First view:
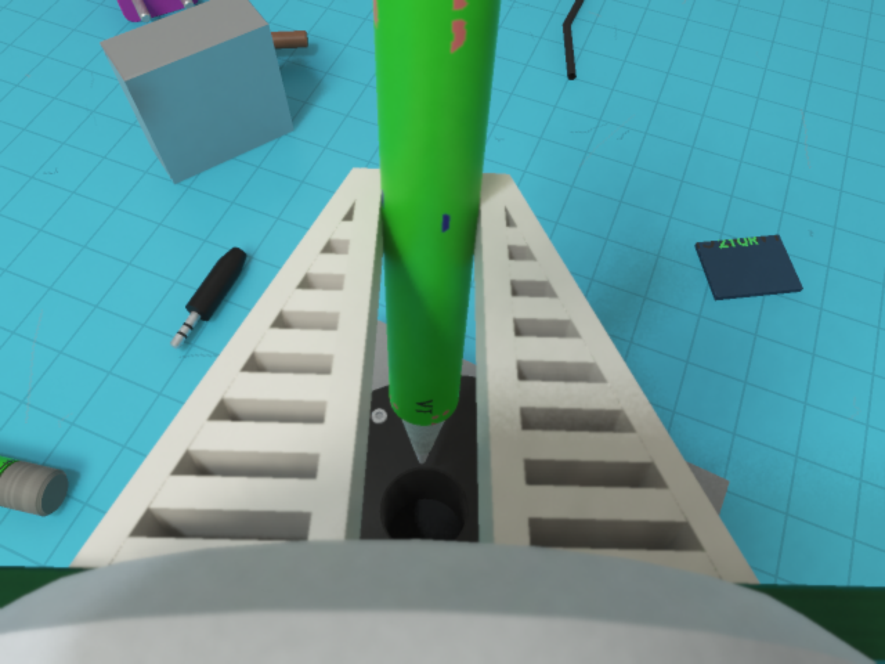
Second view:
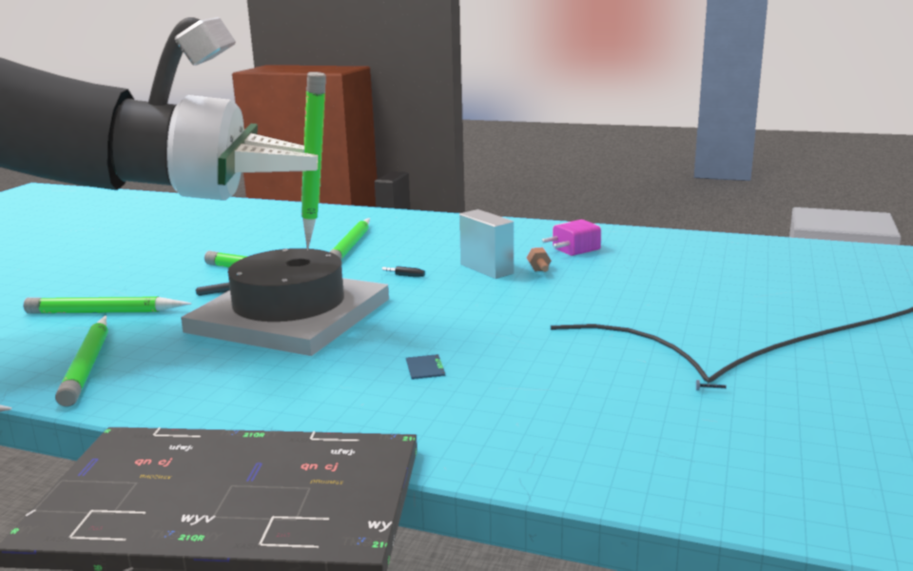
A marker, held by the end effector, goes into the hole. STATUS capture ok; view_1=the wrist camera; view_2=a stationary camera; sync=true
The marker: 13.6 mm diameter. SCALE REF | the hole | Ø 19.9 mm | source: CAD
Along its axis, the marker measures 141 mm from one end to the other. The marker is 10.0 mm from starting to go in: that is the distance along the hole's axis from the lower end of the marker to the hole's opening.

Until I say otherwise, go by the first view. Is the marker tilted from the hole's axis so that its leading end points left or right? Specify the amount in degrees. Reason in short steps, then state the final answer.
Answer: Leading end at (422, 461)
50 mm back along its center line: (426, 328)
If it were straight, that would be at (417, 362)
The difference has a component of 10.5 px right
At about 5.93 px/mm, that's 10.5 / 5.93 = 1.8 mm
Its top leans asin(1.8 / 50) = 2° that way, so its leading end points left
=> 2° left

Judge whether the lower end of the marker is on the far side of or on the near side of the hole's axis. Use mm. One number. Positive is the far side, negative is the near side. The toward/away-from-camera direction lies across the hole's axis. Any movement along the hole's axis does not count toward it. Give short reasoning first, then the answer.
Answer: The first view: leading end at (422, 461), hole at (424, 509)
The second view: leading end at (307, 249), hole at (298, 262)
Let g be the gap along the axis, d the offset away from the first view's camera, and s the offset to the right in the first view
s ≈ 0.0 mm
In the first view it looks 10.8 mm out along the axis: 0.26 g + 0.97 d = 10.8
In the second view it looks 9.3 mm out along the axis: 0.95 g - 0.03 d - 0.32 s = 9.3
Solving: g = 10.1 mm, d = 8.4 mm
=> 8.4

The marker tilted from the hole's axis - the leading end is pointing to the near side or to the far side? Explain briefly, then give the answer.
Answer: Leading end at (422, 461)
50 mm back along its center line: (426, 328)
If it were straight, that would be at (417, 362)
The difference has a component of 35.8 px to the far side
At about 5.22 px/mm, that's 35.8 / 5.22 = 6.9 mm
Its top leans asin(6.9 / 50) = 8° that way, so its leading end points to the near side
=> near side

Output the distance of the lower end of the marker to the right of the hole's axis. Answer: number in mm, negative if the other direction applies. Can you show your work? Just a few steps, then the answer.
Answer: Leading end at (422, 461), hole at (424, 509)
Gap along the axis ≈ 10.0 mm
Pushed straight in, it lands at (422, 474)
Its miss has a component of 0.2 px left
Scale that way ≈ 4.19 px/mm
Offset = 0.2 / 4.19 = 0.0 mm
=> 0.0
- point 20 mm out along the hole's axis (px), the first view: (423, 484)
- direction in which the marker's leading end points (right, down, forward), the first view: [-0.04, 0.61, 0.80]
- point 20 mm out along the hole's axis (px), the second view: (295, 238)
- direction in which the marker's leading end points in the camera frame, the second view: [-0.11, 0.92, 0.36]
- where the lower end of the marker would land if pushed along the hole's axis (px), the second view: (308, 261)

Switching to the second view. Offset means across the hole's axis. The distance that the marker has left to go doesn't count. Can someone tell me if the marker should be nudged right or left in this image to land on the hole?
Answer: It should be nudged left.

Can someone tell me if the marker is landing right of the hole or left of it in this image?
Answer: It's landing right of it.
